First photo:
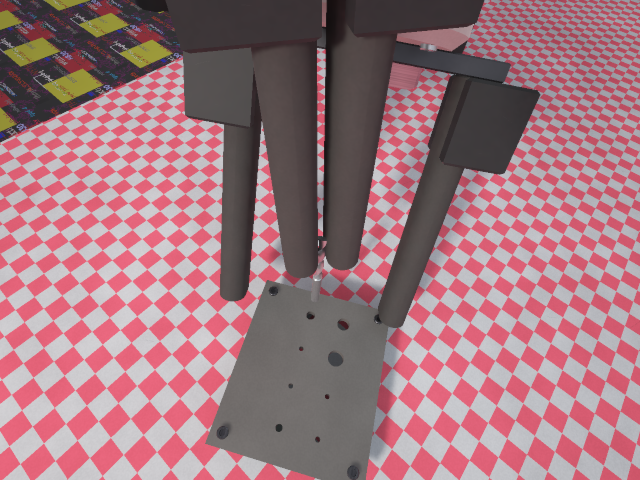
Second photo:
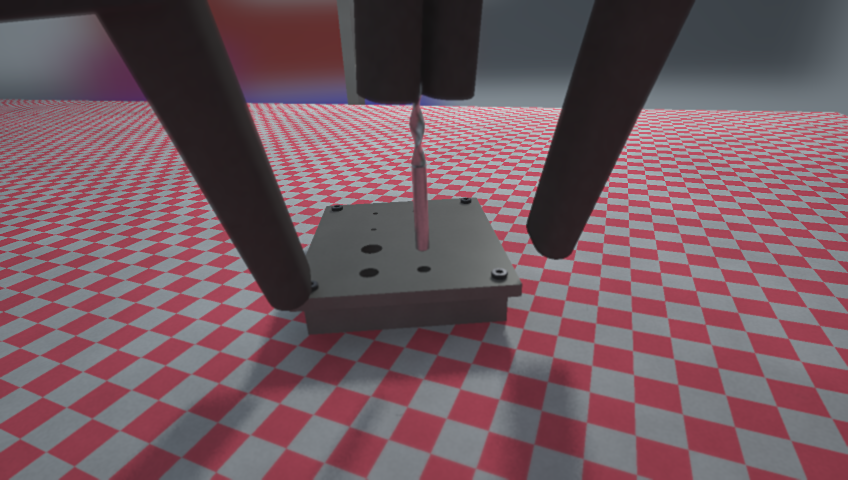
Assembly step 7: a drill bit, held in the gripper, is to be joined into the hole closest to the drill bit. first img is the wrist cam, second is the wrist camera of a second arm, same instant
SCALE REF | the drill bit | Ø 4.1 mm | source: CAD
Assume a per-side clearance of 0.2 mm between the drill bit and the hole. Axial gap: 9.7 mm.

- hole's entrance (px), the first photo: [310, 315]
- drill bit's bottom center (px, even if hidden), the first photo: [314, 298]
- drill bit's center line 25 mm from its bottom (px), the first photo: [317, 276]
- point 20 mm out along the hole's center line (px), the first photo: [312, 300]
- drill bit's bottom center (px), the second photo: [422, 248]
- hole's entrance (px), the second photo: [423, 269]
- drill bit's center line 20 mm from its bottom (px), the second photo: [419, 182]
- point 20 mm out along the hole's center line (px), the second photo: [421, 209]
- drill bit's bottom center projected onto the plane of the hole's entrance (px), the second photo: [423, 277]
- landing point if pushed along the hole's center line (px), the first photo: [314, 305]
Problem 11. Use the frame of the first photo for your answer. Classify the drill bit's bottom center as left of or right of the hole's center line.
right
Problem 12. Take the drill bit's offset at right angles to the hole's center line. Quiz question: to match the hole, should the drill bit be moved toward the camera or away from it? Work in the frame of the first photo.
Toward it
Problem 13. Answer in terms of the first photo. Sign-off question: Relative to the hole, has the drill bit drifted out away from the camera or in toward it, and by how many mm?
Out away from the camera, 5.3 mm
